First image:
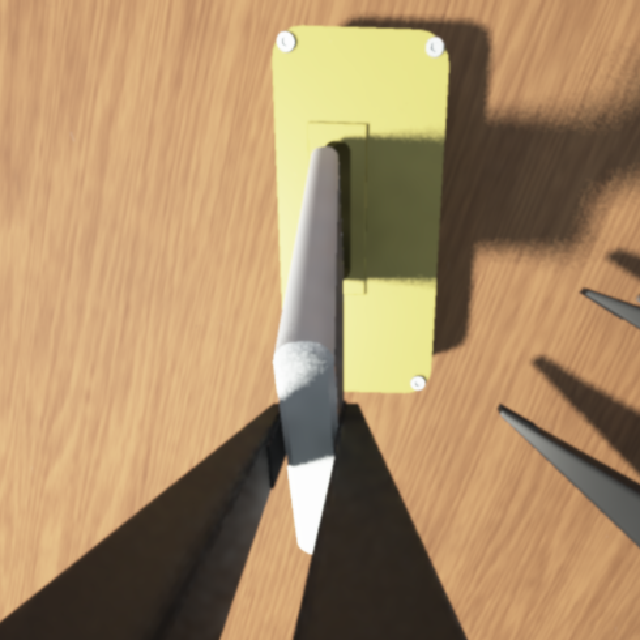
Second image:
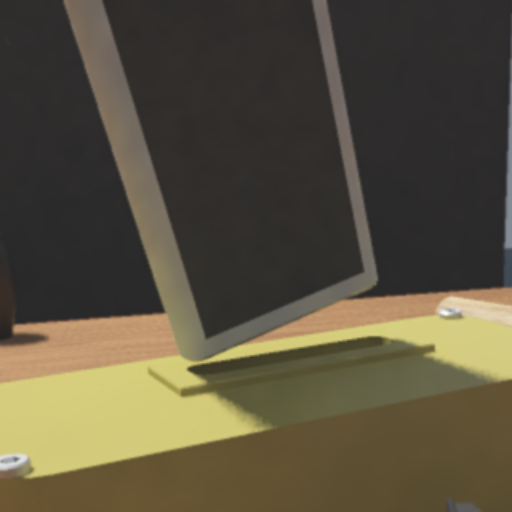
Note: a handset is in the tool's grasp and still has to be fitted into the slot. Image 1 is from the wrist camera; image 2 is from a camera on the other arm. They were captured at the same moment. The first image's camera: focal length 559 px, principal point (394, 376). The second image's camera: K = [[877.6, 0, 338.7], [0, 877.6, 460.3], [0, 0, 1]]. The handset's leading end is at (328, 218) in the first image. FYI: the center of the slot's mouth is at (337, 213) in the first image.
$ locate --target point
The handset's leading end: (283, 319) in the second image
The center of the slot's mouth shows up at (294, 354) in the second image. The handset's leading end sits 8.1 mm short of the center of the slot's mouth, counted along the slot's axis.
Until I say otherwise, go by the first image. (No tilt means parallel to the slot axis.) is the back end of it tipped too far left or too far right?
right
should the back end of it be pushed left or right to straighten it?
left
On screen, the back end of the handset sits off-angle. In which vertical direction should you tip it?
Up
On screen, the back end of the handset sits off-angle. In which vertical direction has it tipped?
Down
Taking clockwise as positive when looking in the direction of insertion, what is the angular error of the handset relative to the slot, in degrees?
-2°
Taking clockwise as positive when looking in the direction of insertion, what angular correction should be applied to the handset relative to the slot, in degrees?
2°
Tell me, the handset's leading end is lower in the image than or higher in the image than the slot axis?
Lower
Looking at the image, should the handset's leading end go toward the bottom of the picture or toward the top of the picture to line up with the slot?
Up
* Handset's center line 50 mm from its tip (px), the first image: (325, 272)
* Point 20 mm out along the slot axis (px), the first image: (332, 218)
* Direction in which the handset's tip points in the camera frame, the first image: [-0.08, -0.57, 0.82]
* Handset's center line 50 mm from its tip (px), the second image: (228, 100)
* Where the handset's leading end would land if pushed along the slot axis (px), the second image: (285, 352)
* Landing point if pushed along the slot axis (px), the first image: (330, 216)
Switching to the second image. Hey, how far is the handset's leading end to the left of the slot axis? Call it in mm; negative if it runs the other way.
2.3
